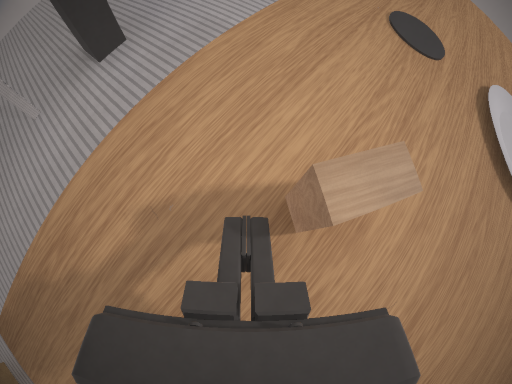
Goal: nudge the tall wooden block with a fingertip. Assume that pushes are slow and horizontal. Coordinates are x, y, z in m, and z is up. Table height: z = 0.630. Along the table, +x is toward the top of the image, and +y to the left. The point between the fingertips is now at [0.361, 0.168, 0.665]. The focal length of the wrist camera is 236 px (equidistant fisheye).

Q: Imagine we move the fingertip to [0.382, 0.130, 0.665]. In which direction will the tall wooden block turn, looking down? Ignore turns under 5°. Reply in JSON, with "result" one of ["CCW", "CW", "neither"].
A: {"result": "CW"}

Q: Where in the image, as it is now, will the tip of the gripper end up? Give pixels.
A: [308, 189]

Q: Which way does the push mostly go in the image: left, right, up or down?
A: right

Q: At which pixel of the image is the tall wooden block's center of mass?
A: [344, 194]

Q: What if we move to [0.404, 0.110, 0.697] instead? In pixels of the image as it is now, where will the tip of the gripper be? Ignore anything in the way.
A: [357, 136]

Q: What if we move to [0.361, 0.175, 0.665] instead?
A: [233, 224]

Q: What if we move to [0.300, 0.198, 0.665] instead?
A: [195, 324]

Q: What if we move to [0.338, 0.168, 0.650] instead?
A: [245, 261]
